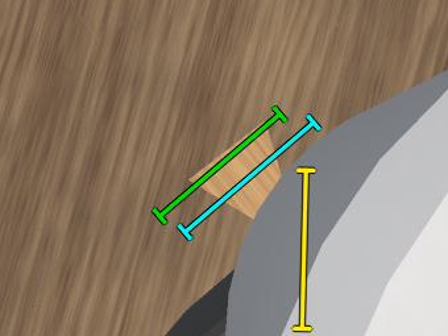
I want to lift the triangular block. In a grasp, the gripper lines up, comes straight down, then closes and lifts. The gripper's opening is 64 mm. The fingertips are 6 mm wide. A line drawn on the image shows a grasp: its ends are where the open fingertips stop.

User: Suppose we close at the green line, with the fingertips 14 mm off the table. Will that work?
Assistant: Yes
